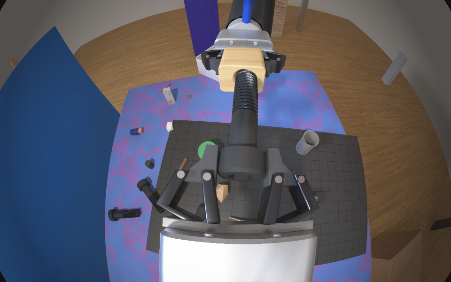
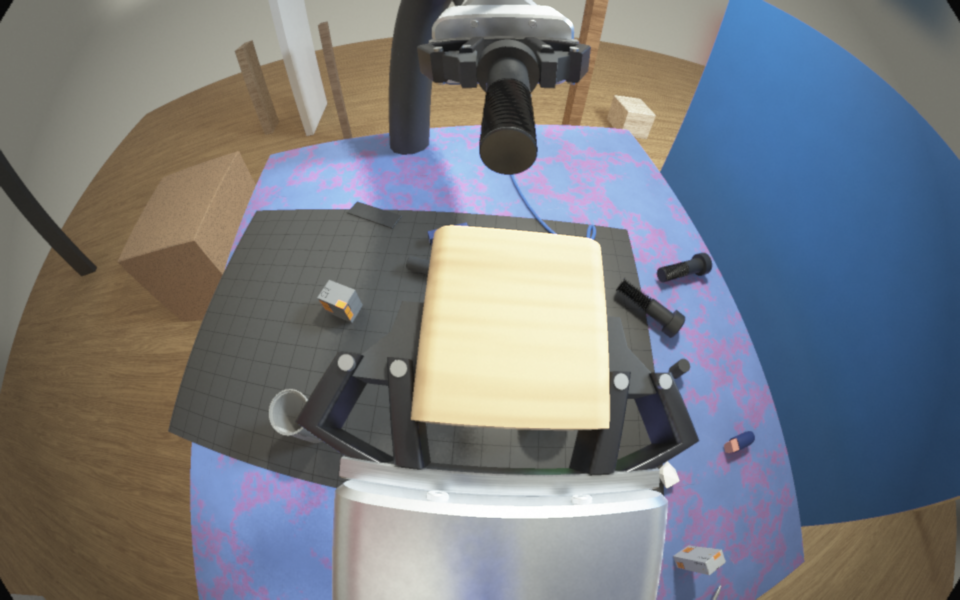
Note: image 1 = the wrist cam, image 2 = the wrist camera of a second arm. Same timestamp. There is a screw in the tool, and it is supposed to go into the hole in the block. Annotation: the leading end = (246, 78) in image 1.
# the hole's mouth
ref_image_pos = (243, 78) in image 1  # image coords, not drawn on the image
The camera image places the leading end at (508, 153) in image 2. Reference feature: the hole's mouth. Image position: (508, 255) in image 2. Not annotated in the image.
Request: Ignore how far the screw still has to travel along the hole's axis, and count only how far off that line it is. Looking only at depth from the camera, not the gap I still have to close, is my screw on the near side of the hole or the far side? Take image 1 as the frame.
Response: It's on the near side.
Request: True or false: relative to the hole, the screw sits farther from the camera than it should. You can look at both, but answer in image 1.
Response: False
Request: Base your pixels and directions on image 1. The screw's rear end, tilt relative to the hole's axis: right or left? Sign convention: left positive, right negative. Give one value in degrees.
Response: 0
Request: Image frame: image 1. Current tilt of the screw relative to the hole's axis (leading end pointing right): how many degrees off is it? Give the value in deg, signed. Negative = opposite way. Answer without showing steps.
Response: 0
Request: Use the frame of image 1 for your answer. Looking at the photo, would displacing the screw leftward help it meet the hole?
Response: Yes
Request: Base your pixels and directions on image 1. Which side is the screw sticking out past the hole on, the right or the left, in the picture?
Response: right
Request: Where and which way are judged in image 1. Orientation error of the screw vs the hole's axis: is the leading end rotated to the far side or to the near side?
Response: Near side
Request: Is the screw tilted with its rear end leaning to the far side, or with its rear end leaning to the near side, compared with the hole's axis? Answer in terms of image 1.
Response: Far side
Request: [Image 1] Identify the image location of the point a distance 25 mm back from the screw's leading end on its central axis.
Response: (245, 98)
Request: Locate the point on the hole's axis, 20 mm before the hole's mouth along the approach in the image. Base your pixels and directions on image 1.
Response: (243, 88)
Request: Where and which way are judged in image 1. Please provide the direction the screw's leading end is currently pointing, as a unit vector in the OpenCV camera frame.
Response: [0.10, -0.90, 0.43]
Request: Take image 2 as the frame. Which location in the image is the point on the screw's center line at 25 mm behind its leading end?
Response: (508, 118)
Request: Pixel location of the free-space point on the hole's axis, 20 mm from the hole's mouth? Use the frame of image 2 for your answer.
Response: (509, 206)
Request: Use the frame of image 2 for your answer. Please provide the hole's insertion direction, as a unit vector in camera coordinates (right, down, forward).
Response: [-0.07, 0.93, -0.37]
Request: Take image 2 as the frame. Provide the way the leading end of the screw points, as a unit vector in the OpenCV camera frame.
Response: [-0.06, 0.85, -0.52]
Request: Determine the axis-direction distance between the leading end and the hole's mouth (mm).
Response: 28
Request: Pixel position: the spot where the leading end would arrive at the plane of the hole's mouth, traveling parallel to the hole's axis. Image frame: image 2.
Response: (506, 222)
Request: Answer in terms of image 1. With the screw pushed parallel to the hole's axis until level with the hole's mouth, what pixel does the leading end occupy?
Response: (246, 63)
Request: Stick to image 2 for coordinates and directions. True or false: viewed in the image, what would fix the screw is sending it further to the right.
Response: True
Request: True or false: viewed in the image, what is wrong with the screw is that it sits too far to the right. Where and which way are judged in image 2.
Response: False
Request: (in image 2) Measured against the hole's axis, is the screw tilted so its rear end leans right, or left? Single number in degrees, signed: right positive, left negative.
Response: -1
